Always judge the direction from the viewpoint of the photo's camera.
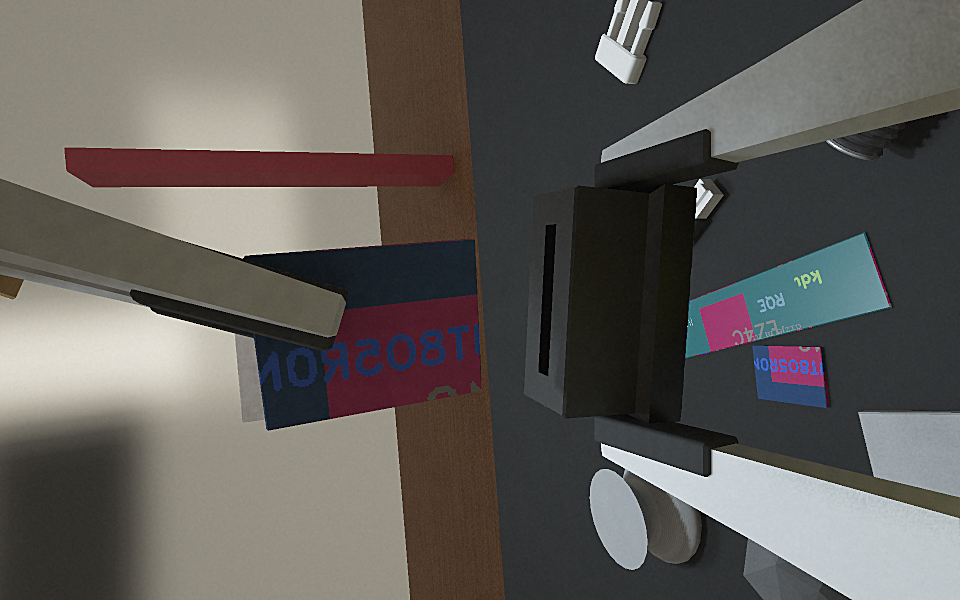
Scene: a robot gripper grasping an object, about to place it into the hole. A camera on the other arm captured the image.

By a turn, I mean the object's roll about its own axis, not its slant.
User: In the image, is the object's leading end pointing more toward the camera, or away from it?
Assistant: Away

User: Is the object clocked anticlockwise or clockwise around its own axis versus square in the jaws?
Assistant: Clockwise
